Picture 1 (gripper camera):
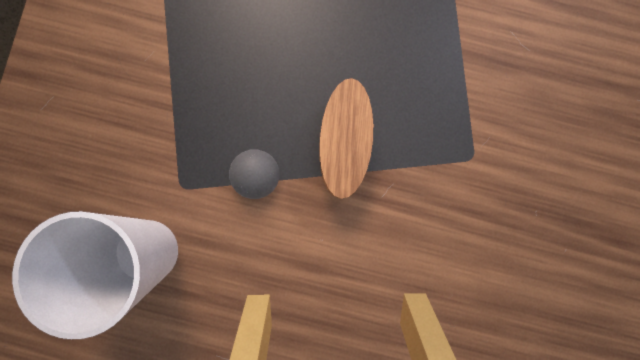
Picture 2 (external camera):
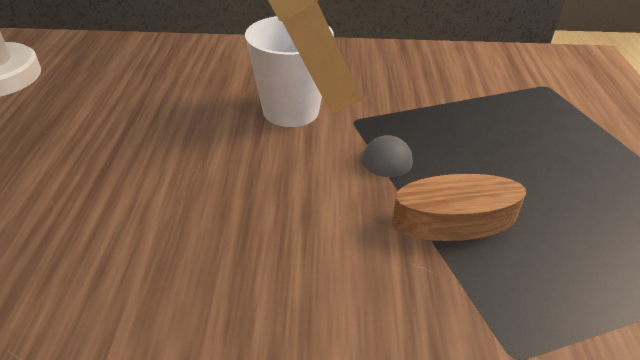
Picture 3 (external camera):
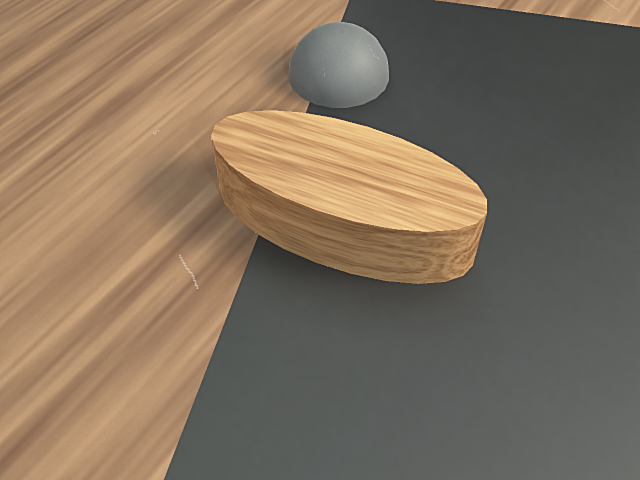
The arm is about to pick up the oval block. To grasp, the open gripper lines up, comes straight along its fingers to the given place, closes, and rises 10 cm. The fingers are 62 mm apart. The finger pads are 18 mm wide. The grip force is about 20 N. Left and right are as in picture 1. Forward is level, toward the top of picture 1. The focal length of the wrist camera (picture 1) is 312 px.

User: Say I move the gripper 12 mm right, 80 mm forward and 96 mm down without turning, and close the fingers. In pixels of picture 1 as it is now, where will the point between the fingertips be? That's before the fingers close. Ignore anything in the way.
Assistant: (343, 161)

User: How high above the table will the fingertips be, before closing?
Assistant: 35 mm

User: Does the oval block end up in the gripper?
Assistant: No.

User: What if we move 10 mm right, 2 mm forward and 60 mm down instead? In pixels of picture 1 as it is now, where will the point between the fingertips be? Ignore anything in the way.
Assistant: (345, 272)

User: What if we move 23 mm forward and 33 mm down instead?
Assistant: (332, 247)

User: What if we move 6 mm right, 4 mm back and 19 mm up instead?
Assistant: (354, 334)

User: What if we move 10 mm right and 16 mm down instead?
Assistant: (352, 296)

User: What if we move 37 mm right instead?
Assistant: (413, 307)

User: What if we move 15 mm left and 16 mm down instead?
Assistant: (305, 297)

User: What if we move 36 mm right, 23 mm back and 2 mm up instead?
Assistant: (413, 359)

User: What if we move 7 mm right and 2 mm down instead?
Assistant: (350, 306)
